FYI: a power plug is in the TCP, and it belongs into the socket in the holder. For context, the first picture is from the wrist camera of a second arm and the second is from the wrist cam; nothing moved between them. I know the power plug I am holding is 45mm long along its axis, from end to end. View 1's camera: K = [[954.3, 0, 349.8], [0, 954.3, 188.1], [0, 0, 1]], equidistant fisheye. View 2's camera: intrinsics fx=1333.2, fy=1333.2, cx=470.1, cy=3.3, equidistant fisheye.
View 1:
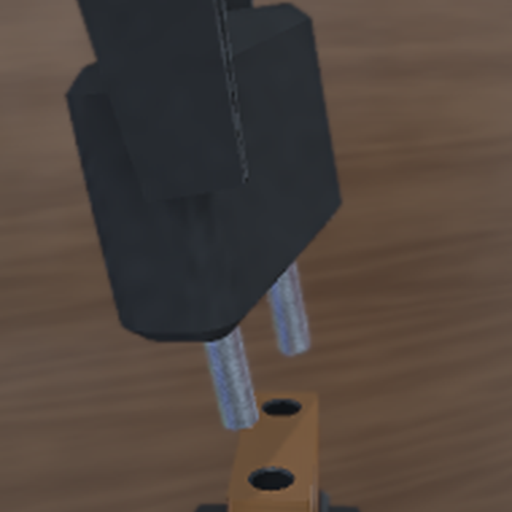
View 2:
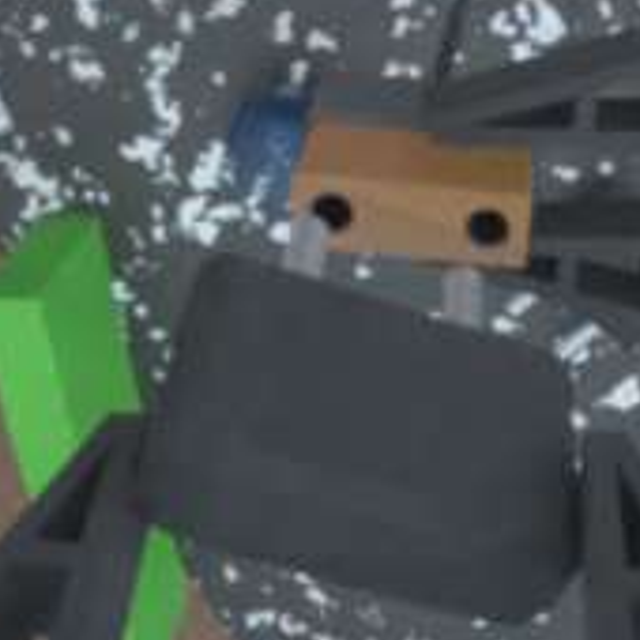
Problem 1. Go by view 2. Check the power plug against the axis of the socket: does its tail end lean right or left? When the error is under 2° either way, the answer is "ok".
right
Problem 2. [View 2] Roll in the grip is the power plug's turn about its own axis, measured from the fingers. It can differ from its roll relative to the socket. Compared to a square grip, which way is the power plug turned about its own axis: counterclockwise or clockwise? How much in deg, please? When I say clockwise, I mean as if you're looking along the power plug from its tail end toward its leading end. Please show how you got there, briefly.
Across its leading end, its midline runs from (292, 222) to (480, 283)
Square in the fingers, that would run from (288, 250) to (487, 256)
So it's rolled about 20° clockwise
Answer: 20° clockwise
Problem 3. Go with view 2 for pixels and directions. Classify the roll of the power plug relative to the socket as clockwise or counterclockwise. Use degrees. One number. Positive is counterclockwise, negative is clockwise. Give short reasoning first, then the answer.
Across its leading end, its midline runs from (292, 222) to (480, 283)
Matched to the socket, that would run from (288, 246) to (486, 260)
So it's rolled about 17° clockwise
Answer: -17
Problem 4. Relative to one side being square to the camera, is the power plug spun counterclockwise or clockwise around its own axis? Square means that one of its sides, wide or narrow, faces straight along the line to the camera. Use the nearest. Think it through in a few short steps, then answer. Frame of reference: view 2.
Across its leading end, its midline runs from (292, 222) to (480, 283)
Square to the camera, that would run from (288, 242) to (486, 264)
So it's rolled about 15° clockwise
Answer: clockwise
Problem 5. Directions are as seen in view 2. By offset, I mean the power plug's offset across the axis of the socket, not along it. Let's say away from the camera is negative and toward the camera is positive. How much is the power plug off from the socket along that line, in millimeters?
-1.0 mm
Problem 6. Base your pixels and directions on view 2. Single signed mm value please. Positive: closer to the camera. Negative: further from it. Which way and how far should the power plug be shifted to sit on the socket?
1.0
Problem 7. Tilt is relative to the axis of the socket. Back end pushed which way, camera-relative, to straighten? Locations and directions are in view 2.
Toward the camera.
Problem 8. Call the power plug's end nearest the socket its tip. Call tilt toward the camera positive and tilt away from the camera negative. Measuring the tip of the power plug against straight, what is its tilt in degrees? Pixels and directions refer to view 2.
+8°
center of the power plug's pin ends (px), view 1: (270, 384)
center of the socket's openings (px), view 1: (276, 440)
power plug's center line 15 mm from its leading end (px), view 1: (247, 277)
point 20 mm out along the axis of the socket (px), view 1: (272, 296)
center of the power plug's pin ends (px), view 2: (387, 253)
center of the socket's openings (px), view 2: (409, 221)
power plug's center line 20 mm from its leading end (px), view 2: (375, 368)
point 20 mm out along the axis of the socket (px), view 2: (391, 304)
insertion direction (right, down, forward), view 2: [0.05, -0.30, 0.95]
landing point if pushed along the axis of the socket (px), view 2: (393, 225)
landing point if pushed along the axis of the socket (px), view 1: (271, 433)
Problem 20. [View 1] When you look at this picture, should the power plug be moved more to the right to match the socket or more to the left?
right
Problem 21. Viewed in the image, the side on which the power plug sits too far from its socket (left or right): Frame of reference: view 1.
Left
